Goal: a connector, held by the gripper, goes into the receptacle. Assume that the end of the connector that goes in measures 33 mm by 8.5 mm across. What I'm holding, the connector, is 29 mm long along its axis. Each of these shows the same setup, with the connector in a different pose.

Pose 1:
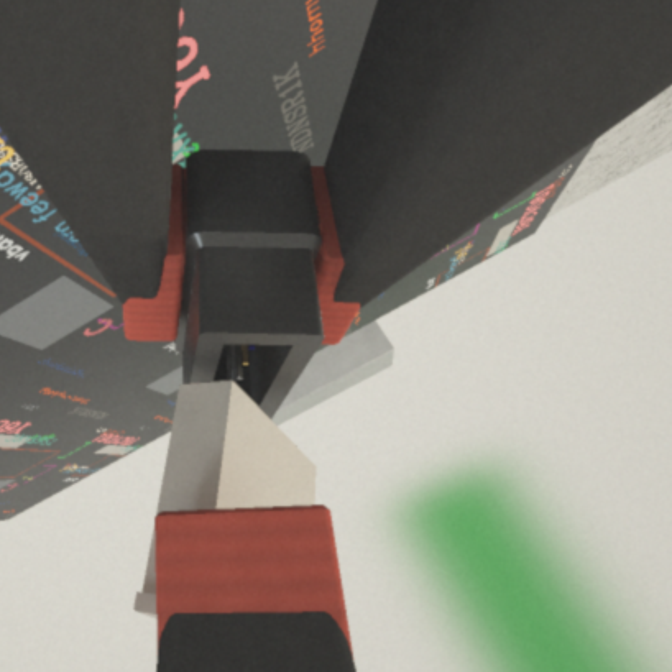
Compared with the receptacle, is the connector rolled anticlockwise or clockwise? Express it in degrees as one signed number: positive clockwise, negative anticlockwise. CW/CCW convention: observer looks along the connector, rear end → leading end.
-33
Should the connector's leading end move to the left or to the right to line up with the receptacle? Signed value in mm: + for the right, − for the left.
-1.7
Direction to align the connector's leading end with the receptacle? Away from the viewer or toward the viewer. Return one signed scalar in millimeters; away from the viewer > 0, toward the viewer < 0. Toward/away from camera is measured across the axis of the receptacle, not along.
-6.0
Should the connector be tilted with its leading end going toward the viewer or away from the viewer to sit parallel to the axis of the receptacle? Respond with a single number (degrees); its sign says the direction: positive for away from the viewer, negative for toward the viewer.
-6

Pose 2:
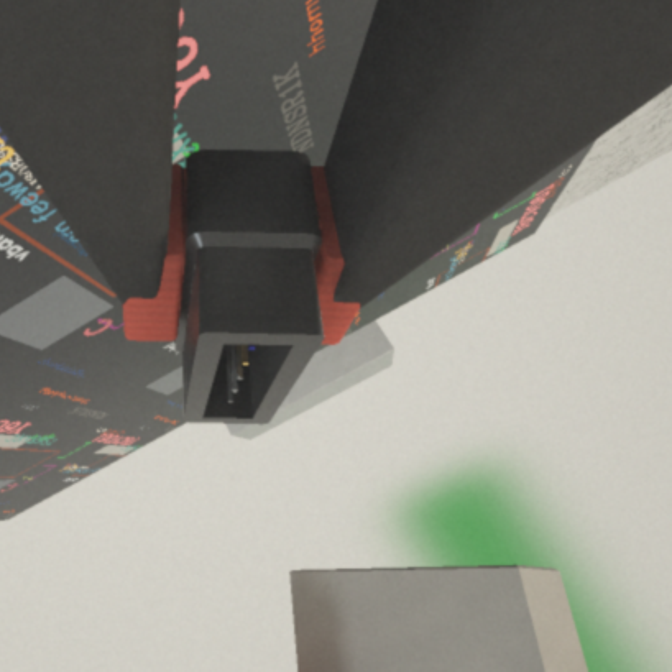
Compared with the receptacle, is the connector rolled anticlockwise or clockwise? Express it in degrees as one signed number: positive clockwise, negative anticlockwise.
33
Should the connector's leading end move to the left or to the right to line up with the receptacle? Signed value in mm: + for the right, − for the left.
-19.5
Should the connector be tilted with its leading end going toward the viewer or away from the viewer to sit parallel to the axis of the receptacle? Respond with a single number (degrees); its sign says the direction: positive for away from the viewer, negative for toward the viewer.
1

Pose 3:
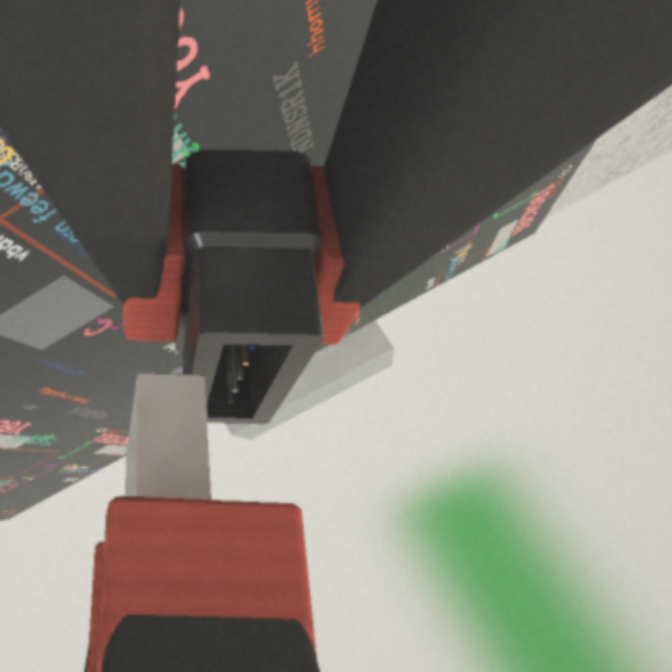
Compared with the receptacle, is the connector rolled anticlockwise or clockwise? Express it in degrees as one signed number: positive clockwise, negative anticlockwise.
4
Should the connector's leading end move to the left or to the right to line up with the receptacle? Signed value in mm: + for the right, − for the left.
12.5
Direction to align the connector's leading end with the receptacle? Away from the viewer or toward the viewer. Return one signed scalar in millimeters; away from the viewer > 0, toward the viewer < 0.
1.4
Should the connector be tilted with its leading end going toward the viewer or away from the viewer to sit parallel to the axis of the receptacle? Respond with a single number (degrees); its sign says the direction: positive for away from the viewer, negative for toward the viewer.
-5

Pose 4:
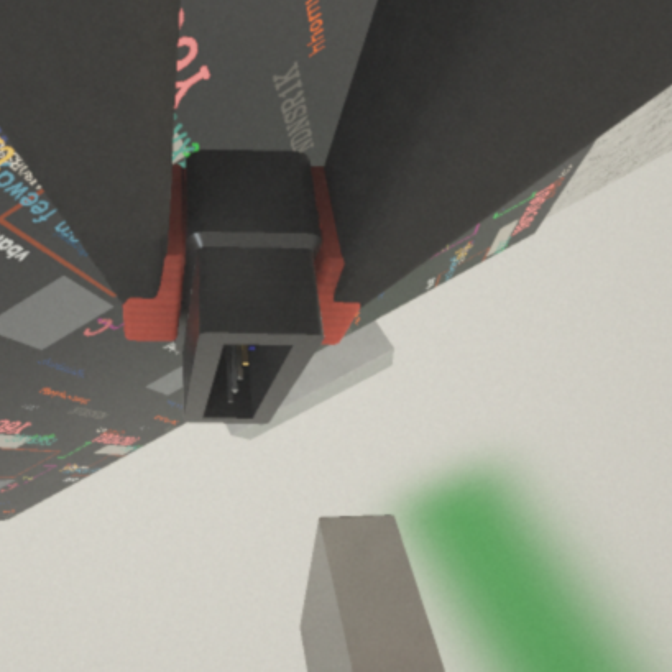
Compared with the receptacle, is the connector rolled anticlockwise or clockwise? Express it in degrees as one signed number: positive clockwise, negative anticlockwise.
-6
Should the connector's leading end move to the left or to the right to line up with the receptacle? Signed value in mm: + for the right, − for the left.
-11.4
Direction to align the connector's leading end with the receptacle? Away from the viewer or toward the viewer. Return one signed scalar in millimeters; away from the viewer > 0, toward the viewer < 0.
-3.1
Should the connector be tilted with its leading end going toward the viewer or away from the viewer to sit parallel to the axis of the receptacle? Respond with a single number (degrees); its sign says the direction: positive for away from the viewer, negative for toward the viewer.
-20

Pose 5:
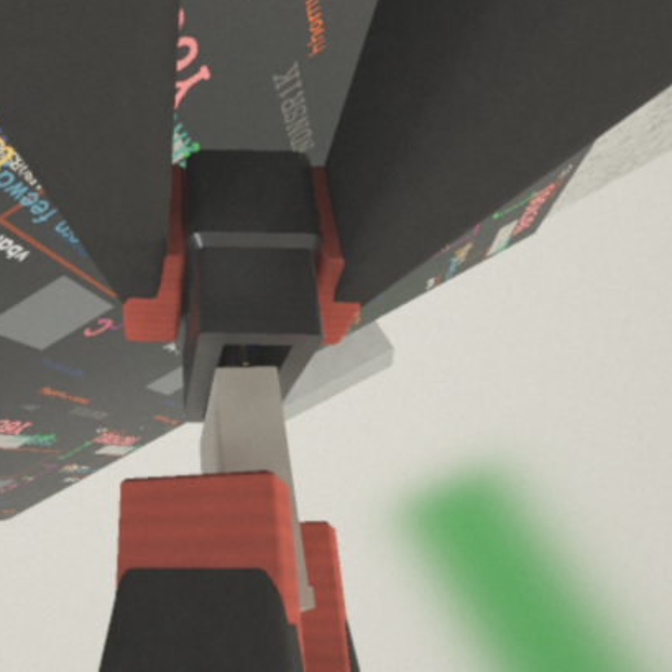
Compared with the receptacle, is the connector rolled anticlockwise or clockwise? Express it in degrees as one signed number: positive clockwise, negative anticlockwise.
0
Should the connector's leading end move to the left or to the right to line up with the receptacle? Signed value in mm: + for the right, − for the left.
1.5
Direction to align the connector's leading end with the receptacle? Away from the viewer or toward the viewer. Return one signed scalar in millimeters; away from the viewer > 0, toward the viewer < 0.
-6.4
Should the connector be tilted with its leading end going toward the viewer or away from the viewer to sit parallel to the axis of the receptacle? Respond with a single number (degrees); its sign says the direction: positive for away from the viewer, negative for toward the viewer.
-4

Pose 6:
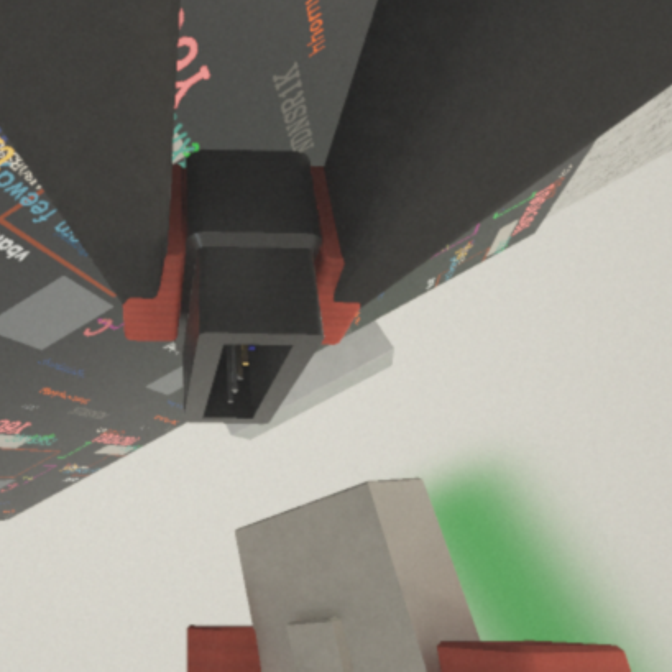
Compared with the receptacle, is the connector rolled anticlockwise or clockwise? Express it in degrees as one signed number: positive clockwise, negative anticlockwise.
21
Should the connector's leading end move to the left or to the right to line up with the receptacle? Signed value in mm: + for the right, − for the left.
-9.3
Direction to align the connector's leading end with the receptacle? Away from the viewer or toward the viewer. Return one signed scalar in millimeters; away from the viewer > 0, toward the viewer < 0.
-3.1

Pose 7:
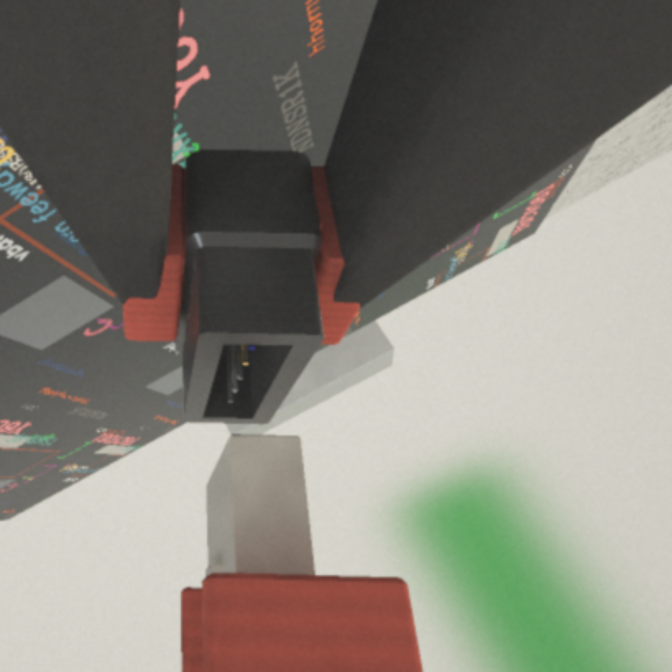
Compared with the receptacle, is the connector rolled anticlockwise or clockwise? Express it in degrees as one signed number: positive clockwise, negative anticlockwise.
0
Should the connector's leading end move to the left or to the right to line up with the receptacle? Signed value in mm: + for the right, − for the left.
0.0
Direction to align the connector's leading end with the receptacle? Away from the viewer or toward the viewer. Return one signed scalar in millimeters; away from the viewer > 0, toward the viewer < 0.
0.0
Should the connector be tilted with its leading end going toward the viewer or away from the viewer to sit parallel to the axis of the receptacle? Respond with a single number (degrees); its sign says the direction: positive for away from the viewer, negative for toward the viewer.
0

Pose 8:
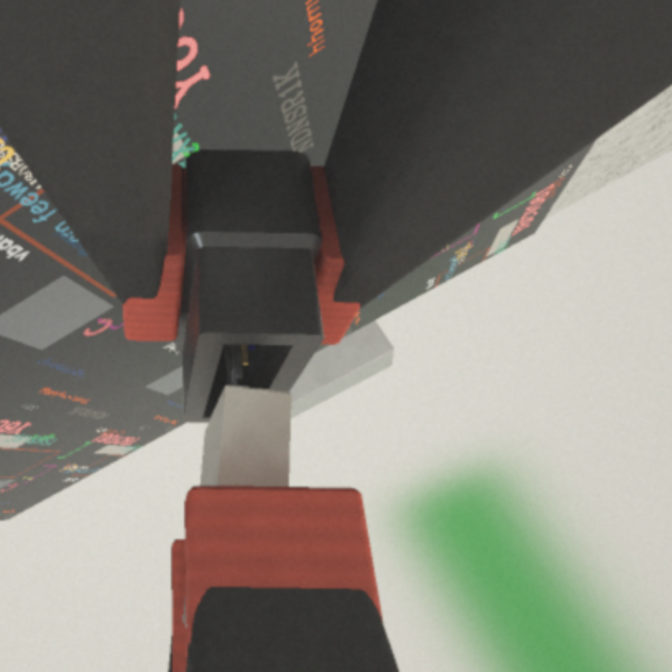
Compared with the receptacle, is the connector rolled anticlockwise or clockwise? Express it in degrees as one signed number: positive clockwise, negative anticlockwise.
0
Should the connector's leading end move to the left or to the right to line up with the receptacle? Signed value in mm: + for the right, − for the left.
0.2
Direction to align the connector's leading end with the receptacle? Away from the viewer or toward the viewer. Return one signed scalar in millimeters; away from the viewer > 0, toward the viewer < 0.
-2.1
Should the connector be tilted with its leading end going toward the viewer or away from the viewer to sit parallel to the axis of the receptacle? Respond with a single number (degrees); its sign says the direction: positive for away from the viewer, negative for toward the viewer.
4
